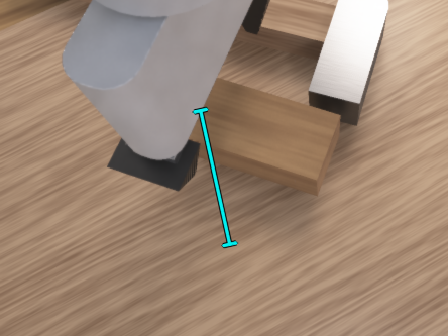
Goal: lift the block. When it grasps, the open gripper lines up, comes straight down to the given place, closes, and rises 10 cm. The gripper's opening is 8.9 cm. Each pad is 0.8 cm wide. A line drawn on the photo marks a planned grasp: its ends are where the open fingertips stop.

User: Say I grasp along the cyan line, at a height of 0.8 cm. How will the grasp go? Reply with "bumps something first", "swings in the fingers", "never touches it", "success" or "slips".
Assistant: slips
